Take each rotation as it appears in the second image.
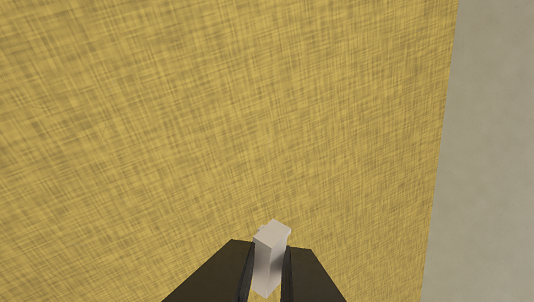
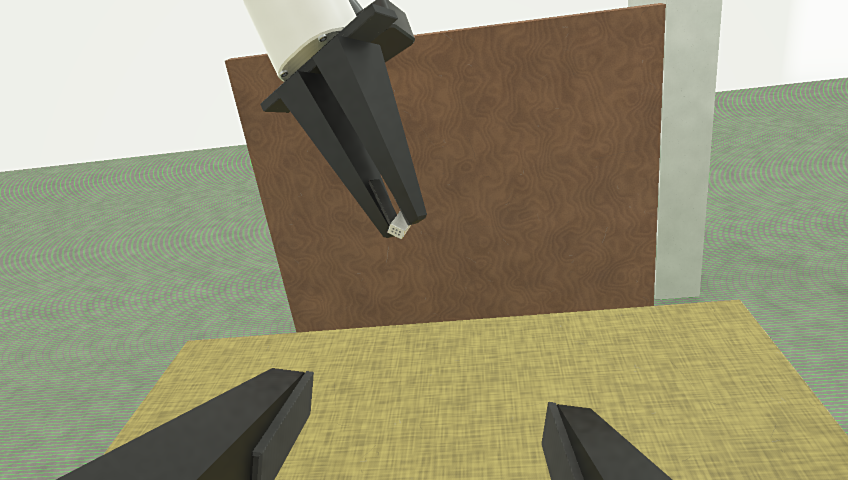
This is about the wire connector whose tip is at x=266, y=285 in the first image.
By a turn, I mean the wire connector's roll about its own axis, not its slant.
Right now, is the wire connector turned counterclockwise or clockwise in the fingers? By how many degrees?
31 degrees counterclockwise
